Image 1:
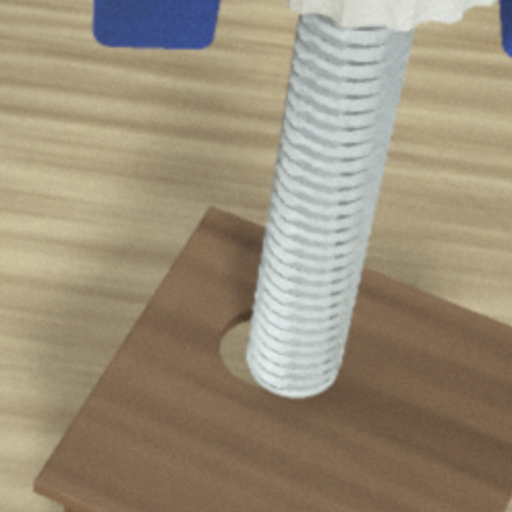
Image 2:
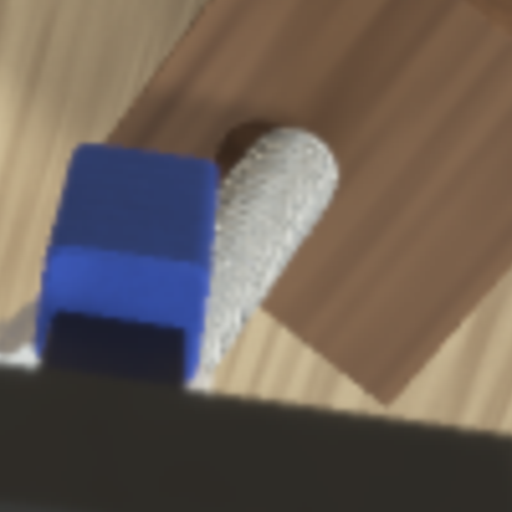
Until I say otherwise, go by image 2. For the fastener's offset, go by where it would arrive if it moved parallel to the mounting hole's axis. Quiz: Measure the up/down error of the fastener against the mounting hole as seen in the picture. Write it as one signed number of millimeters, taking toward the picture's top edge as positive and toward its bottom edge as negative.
+1 mm

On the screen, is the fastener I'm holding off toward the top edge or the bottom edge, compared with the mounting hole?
top

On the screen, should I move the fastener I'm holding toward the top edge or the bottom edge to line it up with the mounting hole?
bottom

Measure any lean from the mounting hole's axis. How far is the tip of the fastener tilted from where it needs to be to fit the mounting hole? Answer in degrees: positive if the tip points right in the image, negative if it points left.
+3°

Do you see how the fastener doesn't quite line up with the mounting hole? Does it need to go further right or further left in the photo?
It needs to go further left.

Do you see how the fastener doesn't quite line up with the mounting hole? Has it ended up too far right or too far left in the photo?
It's ended up too far right.

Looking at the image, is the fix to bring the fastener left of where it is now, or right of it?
The fix is to bring it left.
